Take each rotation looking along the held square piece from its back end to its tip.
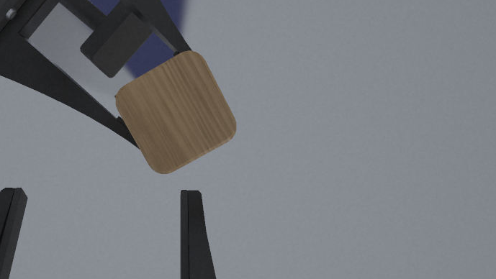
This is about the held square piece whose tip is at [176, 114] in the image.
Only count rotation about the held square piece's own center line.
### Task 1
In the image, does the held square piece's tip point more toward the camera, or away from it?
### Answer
Toward

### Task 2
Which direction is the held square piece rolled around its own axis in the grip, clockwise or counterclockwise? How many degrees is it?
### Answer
Counterclockwise, 18.8°
